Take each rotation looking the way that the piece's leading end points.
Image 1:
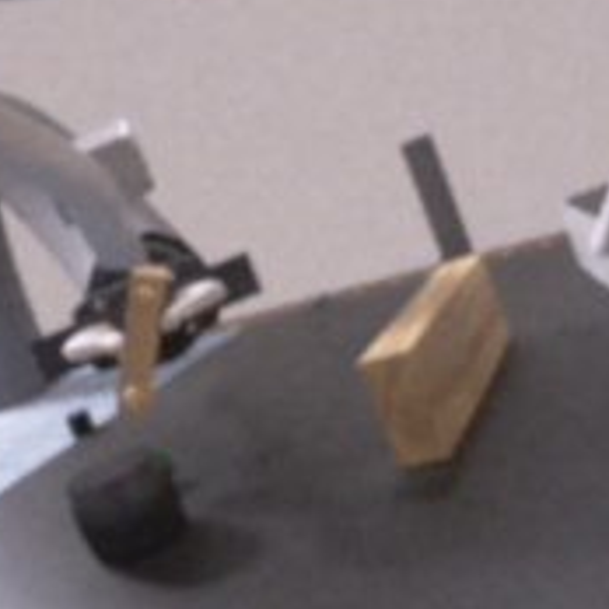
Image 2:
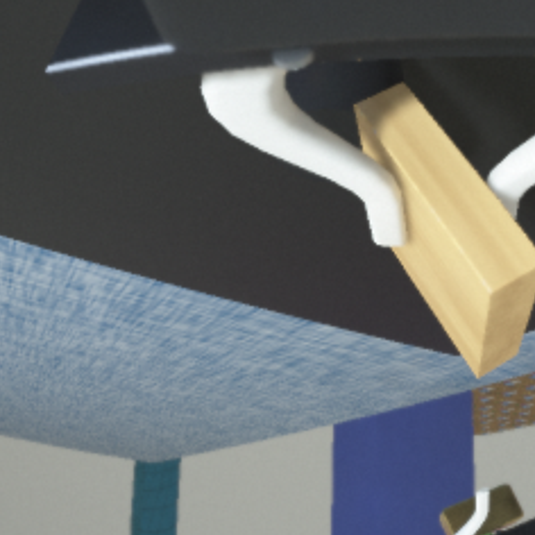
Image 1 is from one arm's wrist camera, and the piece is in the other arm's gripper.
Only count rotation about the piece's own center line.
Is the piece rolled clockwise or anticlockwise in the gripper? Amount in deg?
Anticlockwise, 30°

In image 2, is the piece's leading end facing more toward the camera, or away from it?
Away
